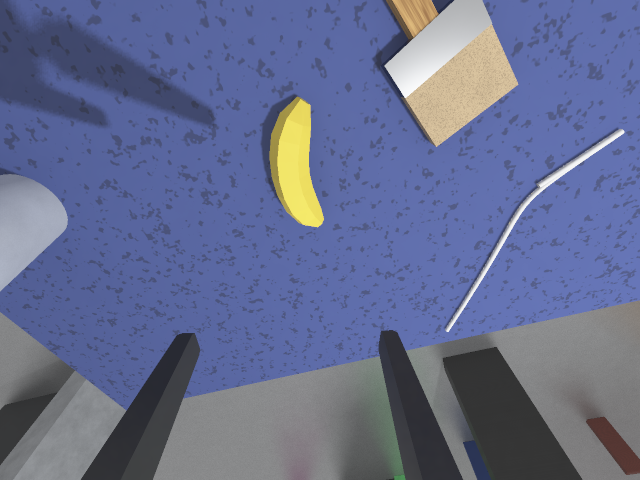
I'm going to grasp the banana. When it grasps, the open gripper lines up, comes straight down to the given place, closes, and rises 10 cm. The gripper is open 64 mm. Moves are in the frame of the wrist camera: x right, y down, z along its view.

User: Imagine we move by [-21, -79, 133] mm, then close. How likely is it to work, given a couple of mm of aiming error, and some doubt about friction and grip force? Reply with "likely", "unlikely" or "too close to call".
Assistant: too close to call

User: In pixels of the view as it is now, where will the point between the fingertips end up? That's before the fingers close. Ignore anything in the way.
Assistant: [281, 187]

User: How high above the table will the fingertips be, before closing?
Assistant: 13 mm

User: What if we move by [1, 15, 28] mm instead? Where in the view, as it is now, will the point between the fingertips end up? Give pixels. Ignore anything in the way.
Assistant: [298, 351]

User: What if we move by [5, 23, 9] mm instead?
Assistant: [303, 392]

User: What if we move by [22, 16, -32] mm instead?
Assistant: [365, 452]

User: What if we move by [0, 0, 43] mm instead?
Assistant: [298, 309]

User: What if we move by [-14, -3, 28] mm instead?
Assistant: [264, 310]

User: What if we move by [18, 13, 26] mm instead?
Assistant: [335, 347]

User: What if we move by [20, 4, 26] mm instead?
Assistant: [341, 329]

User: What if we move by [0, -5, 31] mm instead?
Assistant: [296, 305]
